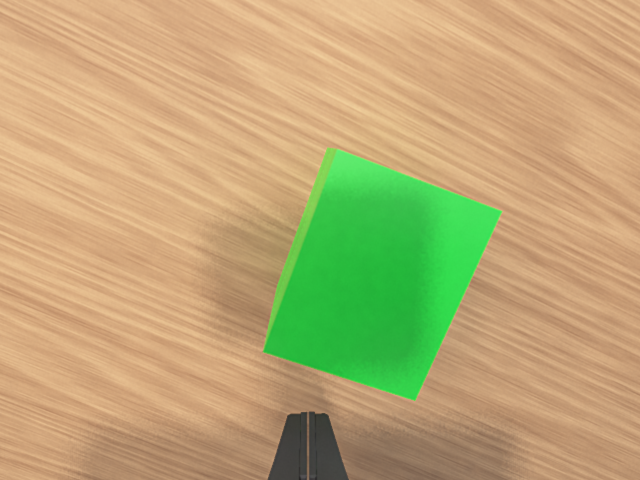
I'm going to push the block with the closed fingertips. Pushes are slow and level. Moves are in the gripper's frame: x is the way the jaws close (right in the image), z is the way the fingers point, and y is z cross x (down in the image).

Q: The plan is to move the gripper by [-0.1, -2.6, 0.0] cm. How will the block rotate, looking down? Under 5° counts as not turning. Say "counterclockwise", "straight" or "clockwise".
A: clockwise
